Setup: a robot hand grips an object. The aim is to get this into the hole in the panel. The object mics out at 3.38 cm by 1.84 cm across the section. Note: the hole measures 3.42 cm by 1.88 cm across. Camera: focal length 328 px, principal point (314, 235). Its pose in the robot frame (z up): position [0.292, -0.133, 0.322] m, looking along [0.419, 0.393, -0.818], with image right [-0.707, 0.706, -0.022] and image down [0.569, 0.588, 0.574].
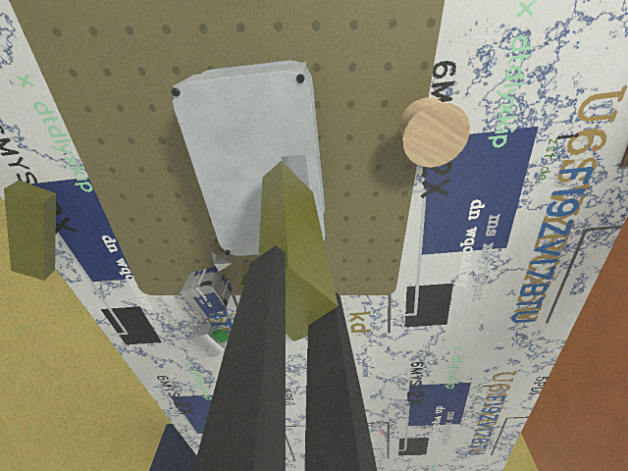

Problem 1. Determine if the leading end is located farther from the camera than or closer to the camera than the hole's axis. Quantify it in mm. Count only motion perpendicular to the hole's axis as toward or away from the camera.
2.3 mm closer

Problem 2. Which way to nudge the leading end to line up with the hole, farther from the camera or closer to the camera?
farther

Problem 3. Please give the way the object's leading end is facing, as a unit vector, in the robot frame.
[0.09, -0.09, -0.99]

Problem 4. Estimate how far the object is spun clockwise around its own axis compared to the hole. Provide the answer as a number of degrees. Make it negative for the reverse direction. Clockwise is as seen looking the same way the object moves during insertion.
-34

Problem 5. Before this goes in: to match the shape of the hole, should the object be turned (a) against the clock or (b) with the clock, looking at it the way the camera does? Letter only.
b

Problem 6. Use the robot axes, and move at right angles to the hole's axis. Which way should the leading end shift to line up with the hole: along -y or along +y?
+y

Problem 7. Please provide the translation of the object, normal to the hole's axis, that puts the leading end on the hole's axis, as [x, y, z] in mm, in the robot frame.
[-0.7, 5.3, 0.0]

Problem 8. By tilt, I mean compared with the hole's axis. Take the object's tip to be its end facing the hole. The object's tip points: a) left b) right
a

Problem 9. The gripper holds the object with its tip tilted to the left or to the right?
The tip is tilted to the left.

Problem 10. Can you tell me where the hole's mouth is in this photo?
(296, 176)

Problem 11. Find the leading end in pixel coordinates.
(288, 184)

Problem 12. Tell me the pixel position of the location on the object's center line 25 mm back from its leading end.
(289, 201)

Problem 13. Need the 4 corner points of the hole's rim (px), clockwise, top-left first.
(280, 156), (305, 154), (310, 194), (287, 196)

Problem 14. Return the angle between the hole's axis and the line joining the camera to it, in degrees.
25

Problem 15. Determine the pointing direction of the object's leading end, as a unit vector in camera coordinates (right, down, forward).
[-0.11, -0.58, 0.81]

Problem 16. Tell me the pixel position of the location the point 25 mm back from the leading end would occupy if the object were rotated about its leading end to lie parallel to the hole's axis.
(285, 201)

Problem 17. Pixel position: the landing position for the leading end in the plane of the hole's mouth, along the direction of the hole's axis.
(290, 172)
